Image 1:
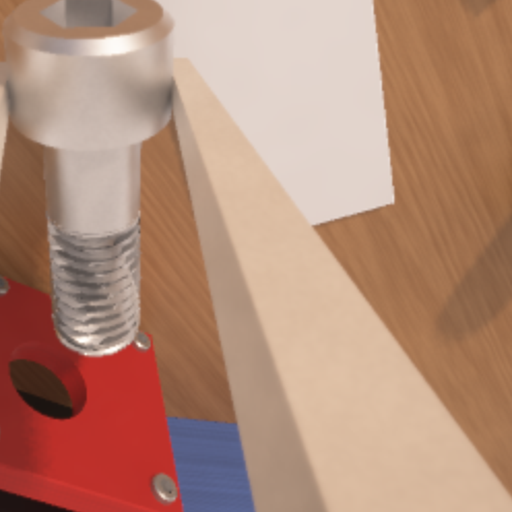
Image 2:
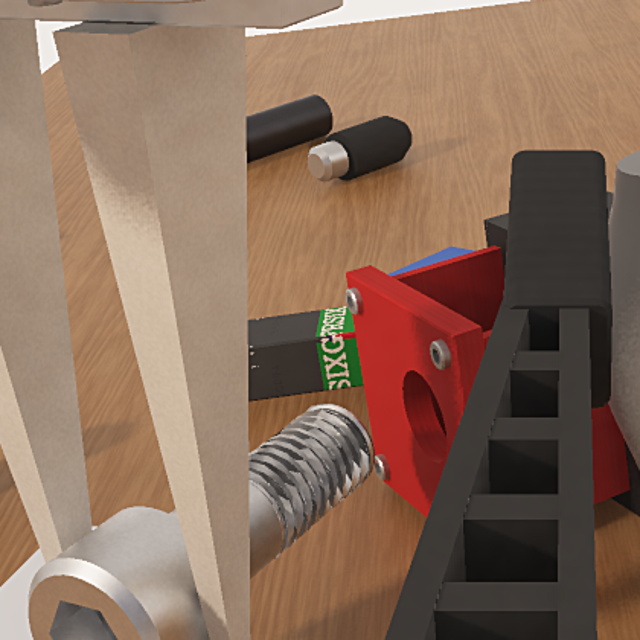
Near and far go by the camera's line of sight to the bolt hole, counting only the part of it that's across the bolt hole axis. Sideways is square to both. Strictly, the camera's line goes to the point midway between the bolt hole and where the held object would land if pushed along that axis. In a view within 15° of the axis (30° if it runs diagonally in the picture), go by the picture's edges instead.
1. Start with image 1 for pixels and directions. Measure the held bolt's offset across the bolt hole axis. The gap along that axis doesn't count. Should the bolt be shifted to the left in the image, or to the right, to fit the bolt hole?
It should be shifted to the left.
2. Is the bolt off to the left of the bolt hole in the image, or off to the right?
It's off to the right.
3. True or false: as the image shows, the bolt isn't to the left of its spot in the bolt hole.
True
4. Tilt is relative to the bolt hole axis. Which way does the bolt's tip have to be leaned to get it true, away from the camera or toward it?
Toward
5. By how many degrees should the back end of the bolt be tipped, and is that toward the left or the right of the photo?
27.6°, toward the right.
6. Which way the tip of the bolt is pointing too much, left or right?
It points too much to the right.
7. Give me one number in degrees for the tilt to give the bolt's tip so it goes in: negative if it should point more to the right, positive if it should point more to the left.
+27.6°
